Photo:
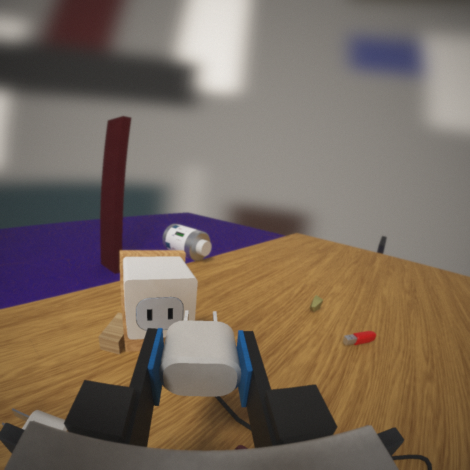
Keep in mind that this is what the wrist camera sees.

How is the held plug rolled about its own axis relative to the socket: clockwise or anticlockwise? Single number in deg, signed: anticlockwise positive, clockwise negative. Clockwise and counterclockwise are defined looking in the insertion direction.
3
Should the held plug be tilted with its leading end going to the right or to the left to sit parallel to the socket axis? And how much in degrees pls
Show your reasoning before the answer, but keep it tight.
Leading end at (200, 316)
30 mm back along its center line: (200, 358)
If it were straight, that would be at (225, 356)
The difference has a component of 23.8 px to the left
At about 2.71 px/mm, that's 23.8 / 2.71 = 8.8 mm
Its tail end leans asin(8.8 / 30) = 17° that way, so its leading end points to the right
Final answer: 17° left
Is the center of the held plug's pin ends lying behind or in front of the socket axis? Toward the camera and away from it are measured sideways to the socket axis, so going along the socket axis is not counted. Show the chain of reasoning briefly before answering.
Leading end at (200, 316), socket at (160, 314)
Gap along the axis ≈ 35.6 mm
Pushed straight in, it lands at (182, 284)
Its miss has a component of 19.3 px toward the viewer
Scale that way ≈ 1.46 px/mm
Offset = 19.3 / 1.46 = 13.2 mm
Final answer: In front
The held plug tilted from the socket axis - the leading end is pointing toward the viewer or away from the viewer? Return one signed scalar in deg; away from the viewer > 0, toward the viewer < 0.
7
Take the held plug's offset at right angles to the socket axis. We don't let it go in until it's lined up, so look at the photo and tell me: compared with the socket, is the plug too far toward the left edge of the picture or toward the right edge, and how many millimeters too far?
Toward the right edge, 19.2 mm
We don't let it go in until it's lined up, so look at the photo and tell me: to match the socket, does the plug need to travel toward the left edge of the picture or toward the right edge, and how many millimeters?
Toward the left edge, 19.2 mm
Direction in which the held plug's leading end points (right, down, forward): [-0.09, -0.23, 0.97]
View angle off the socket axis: 33°
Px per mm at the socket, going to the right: 1.6
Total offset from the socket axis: 23.3 mm
